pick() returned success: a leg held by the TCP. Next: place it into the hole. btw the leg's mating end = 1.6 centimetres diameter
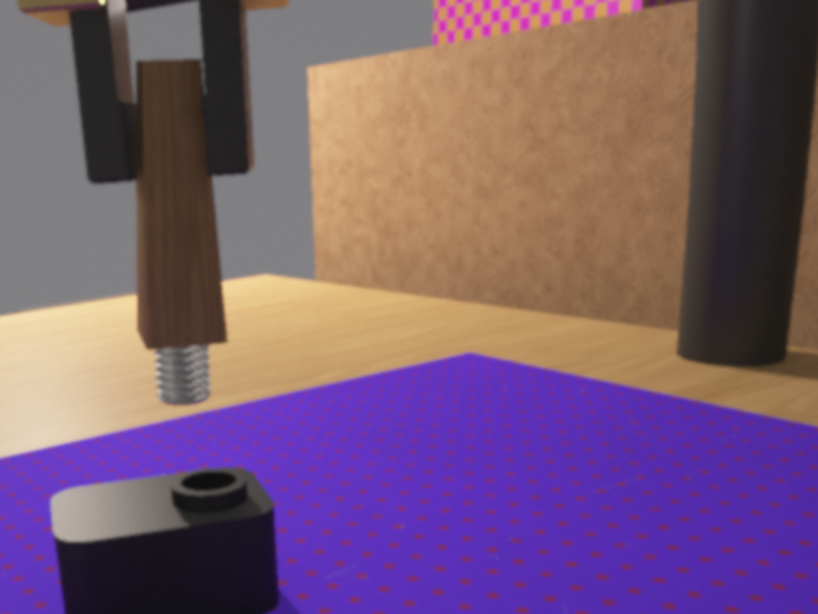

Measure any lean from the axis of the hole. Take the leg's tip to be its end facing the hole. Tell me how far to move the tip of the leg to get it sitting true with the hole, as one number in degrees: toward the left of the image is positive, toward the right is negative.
-2°

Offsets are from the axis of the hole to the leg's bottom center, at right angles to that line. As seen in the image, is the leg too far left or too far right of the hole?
Too far left

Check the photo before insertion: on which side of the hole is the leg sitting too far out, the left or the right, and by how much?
The left, 5.2 mm

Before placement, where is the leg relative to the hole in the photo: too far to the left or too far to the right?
It's too far to the left.

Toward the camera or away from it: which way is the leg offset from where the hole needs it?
Toward

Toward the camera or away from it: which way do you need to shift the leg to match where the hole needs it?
Away

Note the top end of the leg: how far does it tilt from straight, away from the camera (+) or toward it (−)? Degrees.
-5°
